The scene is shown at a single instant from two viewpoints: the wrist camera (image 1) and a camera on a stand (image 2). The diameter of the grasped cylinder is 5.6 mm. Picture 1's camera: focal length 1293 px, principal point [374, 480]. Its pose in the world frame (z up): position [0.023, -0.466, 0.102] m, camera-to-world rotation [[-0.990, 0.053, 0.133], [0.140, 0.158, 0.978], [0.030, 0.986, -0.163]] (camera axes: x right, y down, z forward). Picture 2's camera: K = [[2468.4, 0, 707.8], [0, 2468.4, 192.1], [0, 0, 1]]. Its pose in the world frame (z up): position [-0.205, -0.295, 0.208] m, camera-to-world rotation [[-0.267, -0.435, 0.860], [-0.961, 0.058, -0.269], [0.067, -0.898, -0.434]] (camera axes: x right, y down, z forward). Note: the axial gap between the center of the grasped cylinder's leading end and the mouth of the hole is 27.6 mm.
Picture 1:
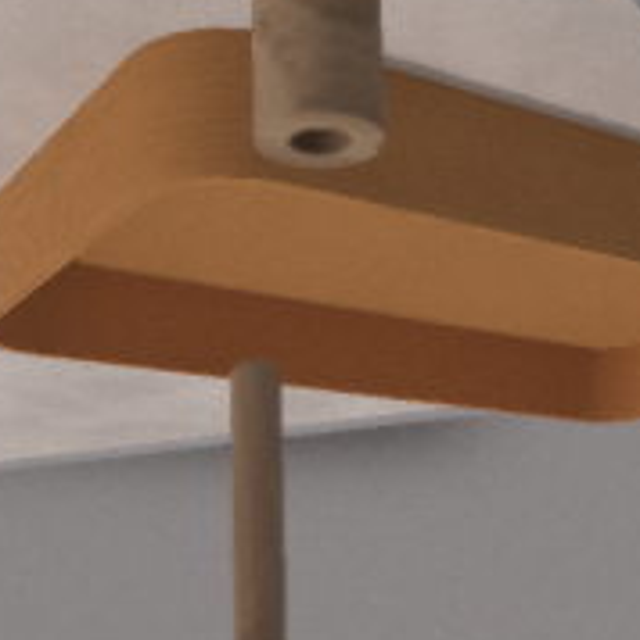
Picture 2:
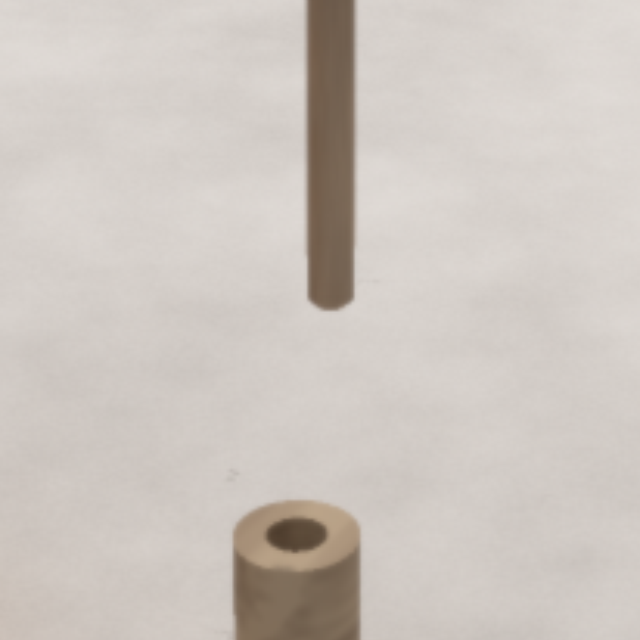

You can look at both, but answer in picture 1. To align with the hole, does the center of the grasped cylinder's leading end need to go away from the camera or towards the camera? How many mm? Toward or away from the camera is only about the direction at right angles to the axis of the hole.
3.5 mm away

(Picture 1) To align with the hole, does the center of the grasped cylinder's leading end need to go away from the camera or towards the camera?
away

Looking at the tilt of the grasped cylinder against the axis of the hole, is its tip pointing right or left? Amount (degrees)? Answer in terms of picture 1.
0 degrees
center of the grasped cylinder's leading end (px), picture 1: [255, 363]
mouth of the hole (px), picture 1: [320, 141]
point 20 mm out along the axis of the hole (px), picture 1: [324, 306]
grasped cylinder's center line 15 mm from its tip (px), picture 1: [257, 497]
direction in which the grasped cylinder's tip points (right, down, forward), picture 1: [-0.03, -0.99, 0.16]
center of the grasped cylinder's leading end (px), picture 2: [330, 303]
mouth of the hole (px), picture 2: [296, 534]
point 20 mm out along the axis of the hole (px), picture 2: [296, 391]
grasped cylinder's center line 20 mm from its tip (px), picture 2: [330, 151]
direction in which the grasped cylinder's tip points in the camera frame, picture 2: [-0.07, 0.90, 0.43]
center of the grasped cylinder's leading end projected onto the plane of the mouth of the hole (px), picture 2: [330, 499]
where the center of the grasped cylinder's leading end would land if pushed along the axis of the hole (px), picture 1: [252, 129]
